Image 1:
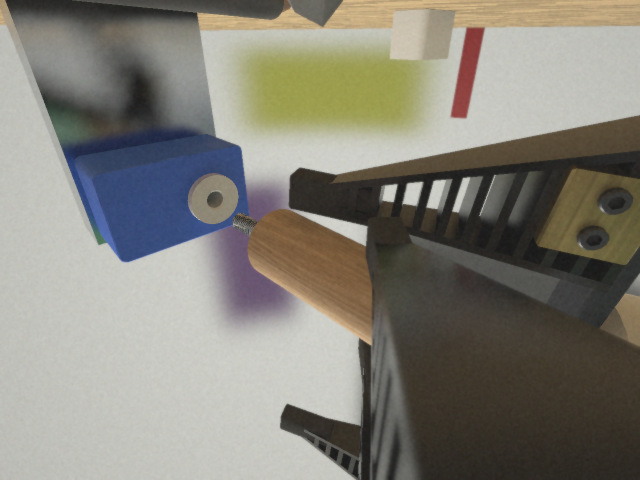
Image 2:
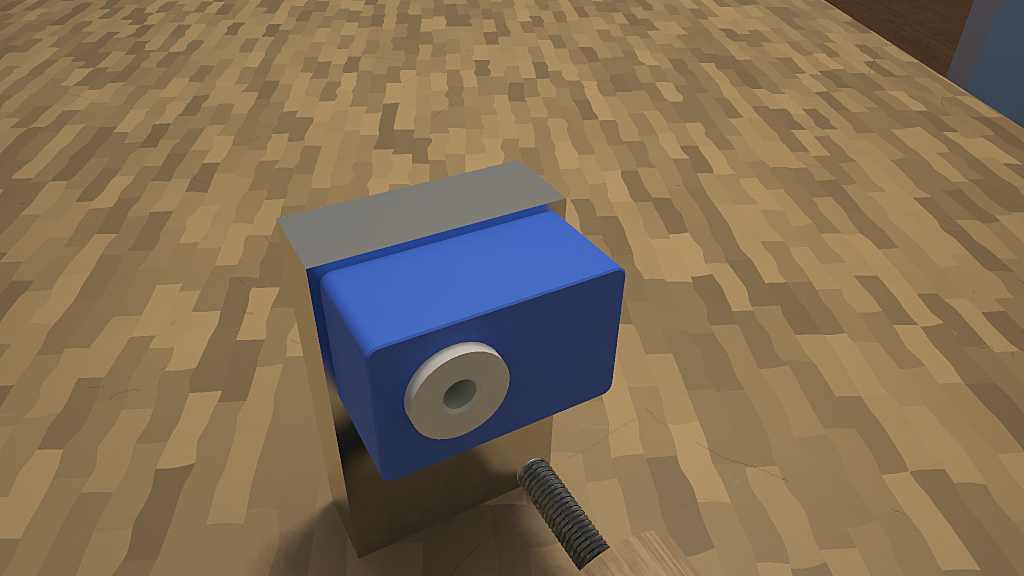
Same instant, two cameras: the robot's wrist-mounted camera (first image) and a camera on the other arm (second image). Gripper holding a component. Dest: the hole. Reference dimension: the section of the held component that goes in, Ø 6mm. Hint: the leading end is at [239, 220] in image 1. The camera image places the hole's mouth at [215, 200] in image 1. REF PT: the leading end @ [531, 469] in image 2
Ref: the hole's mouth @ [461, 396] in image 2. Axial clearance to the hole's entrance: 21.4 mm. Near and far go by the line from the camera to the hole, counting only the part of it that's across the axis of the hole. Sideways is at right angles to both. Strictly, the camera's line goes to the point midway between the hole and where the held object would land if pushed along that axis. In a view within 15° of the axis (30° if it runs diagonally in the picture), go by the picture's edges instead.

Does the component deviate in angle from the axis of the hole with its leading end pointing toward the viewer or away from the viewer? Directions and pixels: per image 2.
Toward

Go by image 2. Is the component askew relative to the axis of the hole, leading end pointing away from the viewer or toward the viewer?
Toward
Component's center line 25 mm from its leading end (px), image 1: [281, 244]
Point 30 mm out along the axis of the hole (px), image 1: [258, 225]
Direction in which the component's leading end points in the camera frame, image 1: [-0.68, -0.33, 0.66]
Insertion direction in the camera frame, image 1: [-0.68, -0.37, 0.63]
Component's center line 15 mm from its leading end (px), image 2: [581, 540]
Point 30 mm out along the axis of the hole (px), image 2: [546, 515]
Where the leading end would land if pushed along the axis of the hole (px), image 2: [472, 390]
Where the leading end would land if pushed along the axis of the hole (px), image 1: [210, 202]
